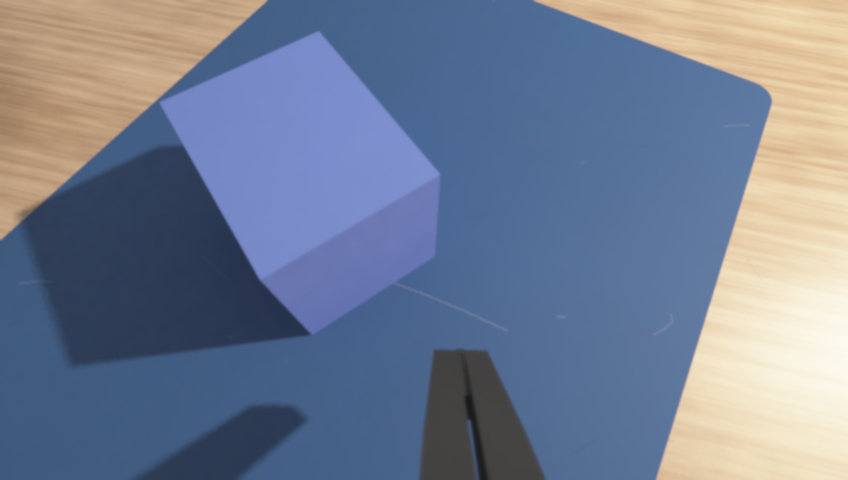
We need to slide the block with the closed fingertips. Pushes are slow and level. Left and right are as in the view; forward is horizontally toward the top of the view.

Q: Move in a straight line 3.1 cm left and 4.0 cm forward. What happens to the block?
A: It slides along with almost no turn.

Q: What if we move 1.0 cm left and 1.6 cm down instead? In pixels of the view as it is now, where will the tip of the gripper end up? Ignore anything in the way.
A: (422, 369)

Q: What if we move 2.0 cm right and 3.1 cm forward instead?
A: (520, 252)

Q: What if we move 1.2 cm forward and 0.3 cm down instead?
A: (457, 319)

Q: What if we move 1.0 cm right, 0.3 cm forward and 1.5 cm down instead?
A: (488, 357)

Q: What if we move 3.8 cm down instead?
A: (451, 379)

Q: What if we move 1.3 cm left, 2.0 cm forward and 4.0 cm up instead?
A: (406, 222)
